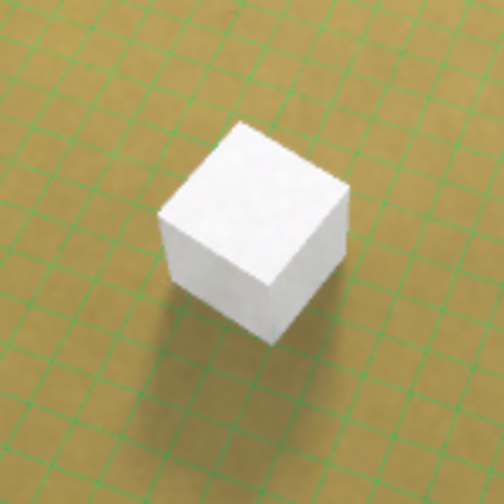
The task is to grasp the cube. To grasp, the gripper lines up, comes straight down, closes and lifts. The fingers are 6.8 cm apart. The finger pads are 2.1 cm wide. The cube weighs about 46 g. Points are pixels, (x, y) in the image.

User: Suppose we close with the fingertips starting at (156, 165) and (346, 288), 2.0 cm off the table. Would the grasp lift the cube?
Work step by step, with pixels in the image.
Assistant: Way in: clear.
The fingers overlap it by 1.7 cm from their tips.
Width at the pads: 3.6 cm
Once gripped, the pads press on it head-on.
Weight: about 46 g
Center of mass: (256, 235), 0.1 cm horizontally from the middle of where it's gripped
The pads can hold that.
Answer: Yes.
